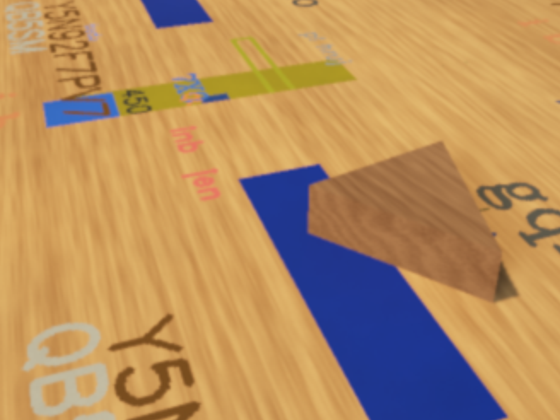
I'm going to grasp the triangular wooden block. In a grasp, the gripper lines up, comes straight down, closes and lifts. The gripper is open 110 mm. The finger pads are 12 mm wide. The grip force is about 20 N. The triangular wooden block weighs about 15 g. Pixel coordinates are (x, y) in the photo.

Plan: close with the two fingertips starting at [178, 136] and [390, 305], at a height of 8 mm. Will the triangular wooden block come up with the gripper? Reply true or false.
false
